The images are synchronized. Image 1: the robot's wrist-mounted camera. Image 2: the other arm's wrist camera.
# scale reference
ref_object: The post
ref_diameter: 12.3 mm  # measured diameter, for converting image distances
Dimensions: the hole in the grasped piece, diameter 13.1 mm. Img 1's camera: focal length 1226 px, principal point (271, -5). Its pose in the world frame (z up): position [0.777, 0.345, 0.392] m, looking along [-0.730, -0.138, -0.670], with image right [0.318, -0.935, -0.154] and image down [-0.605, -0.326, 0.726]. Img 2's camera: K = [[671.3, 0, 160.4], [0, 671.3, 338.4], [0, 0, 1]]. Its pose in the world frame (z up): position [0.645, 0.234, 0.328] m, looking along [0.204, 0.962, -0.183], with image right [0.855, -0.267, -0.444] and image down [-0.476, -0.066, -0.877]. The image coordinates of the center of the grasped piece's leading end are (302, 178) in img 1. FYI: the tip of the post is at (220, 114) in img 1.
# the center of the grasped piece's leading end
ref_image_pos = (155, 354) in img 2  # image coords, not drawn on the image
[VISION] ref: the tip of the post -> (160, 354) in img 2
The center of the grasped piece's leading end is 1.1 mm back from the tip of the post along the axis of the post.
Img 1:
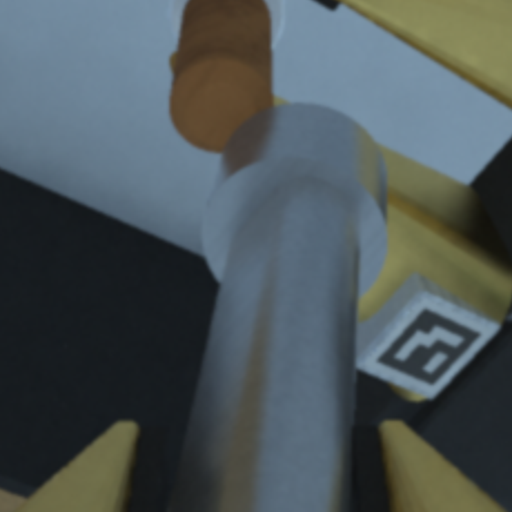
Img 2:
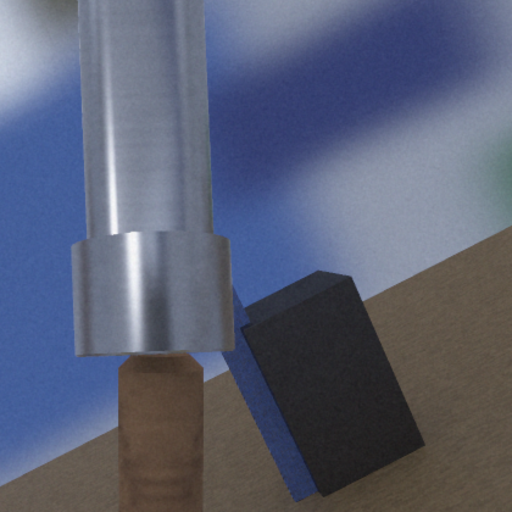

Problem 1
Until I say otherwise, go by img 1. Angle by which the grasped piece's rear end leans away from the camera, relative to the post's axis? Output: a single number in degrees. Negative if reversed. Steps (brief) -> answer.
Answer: Leading end at (302, 178)
50 mm back along its center line: (260, 484)
If it were straight, that would be at (323, 497)
The difference has a component of 11.2 px towards the camera
At about 9.9 px/mm, that's 11.2 / 9.9 = 1.1 mm
Its rear end leans asin(1.1 / 50) = 1° that way, so its leading end points away from the camera
Final answer: -1

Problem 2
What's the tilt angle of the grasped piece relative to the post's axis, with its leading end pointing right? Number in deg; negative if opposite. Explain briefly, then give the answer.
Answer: Leading end at (302, 178)
50 mm back along its center line: (260, 484)
If it were straight, that would be at (323, 497)
The difference has a component of 63.3 px left
At about 12.64 px/mm, that's 63.3 / 12.64 = 5.0 mm
Its rear end leans asin(5.0 / 50) = 6° that way, so its leading end points right
Final answer: 6

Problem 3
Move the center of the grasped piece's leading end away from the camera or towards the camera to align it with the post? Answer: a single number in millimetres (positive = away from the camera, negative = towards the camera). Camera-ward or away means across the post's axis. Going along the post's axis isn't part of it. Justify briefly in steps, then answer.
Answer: Img 1: leading end at (302, 178), post at (220, 114)
Img 2: leading end at (155, 354), post at (160, 354)
Let g be the gap along the axis, d the offset away from img 1's camera, and s the offset to the right in img 1
s ≈ 9.5 mm
In img 1 it looks 6.9 mm out along the axis: 0.45 g + 0.89 d - 0.07 s = 6.9
In img 2 it looks 0.0 mm out along the axis: 1.0 g - 0.05 d - 0.07 s = 0.0
Solving: g = 1.1 mm, d = 8.0 mm
Final answer: -8.0

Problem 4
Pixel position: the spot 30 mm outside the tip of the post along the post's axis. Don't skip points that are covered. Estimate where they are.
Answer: (211, 262)

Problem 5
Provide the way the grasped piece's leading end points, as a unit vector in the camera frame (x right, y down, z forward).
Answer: [0.09, -0.34, 0.93]

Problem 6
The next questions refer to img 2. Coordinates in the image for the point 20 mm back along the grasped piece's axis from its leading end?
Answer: (148, 195)

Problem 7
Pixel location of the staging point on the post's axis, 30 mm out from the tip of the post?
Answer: (160, 141)

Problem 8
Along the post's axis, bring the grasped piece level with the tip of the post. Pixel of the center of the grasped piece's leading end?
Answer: (155, 363)

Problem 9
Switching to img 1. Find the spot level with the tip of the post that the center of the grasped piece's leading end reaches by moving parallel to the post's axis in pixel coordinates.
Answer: (302, 173)

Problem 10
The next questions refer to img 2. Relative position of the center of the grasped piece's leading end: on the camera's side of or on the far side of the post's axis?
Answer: camera's side

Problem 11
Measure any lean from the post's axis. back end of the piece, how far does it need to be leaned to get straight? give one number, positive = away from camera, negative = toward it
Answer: -5°

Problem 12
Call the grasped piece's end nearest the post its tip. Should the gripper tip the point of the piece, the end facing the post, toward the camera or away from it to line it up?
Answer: Away from it

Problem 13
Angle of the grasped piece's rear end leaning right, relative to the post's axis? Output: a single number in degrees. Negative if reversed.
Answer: -2
